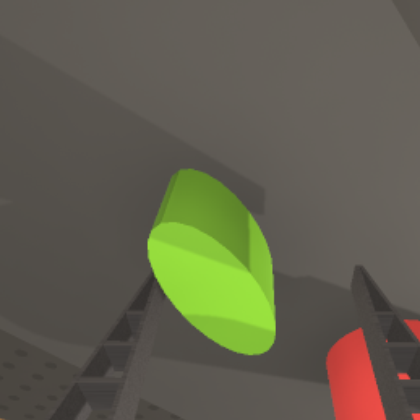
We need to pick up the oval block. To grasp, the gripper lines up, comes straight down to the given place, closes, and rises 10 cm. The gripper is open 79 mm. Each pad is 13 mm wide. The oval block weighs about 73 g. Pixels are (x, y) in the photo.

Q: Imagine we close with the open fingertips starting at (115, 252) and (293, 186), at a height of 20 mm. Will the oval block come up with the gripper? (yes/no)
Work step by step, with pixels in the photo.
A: Way in: clear.
The fingers overlap it by 15 mm from their tips.
Width at the pads: 31 mm
Once gripped, the pads press on it about 15° from head-on.
Weight: about 73 g
Center of mass: (221, 265), 28 mm horizontally from the middle of where it's gripped
The pads can hold that.
Answer: yes
